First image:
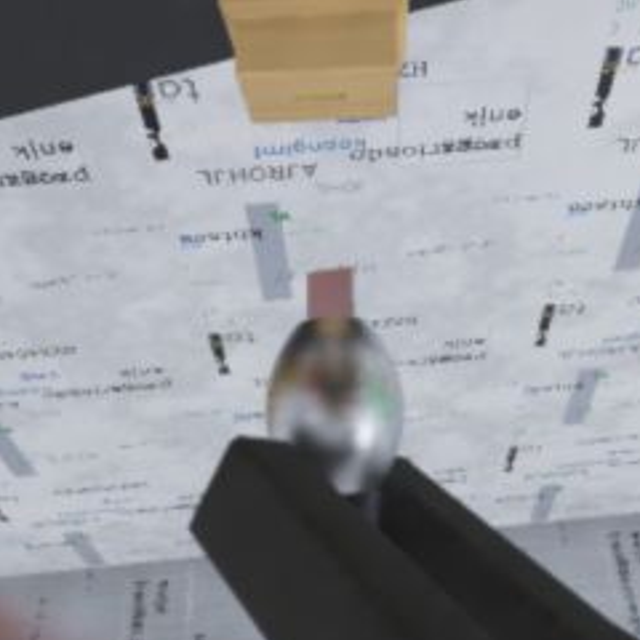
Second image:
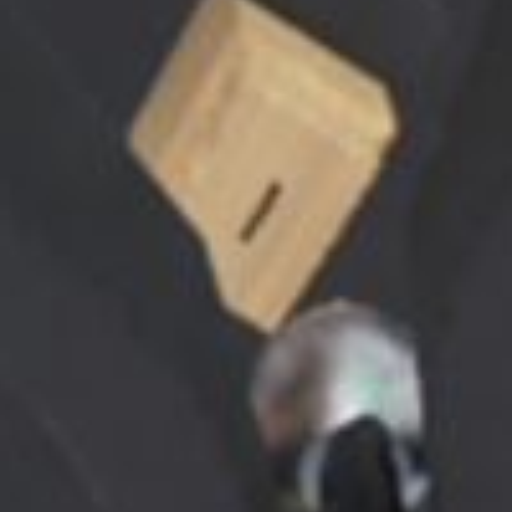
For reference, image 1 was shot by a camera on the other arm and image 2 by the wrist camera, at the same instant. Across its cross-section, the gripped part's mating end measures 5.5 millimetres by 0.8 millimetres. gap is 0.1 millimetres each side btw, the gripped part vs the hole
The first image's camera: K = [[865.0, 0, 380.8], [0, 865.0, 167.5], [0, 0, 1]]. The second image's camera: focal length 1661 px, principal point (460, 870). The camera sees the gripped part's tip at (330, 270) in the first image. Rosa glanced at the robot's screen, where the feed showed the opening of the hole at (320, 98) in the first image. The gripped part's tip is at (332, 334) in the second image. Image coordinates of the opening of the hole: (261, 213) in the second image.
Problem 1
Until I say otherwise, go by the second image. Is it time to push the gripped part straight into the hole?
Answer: No. Twist the gripped part 19 degrees clockwise, as seen from its tail end. Move the gripped part 4.6 mm left and 3.4 mm towards the camera. Then guide it straight in.
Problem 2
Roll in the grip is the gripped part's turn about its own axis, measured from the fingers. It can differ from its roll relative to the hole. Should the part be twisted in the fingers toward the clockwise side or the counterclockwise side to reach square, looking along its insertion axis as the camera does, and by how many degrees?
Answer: the counterclockwise side, 20 degrees
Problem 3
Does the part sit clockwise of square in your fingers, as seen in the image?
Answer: Yes
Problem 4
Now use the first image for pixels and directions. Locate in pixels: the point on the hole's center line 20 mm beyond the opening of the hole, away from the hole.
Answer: (326, 273)
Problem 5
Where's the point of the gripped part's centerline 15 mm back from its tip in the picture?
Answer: (335, 410)
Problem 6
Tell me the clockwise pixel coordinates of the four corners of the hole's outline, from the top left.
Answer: (294, 98), (346, 95), (346, 99), (295, 102)
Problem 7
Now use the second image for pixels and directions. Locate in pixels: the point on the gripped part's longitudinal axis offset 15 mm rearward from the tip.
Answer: (346, 421)
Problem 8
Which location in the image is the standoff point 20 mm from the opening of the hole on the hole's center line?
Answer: (269, 308)
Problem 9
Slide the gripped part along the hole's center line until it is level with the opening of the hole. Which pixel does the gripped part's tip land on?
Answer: (319, 247)
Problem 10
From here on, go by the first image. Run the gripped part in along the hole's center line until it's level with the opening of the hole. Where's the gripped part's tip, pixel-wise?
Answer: (326, 119)
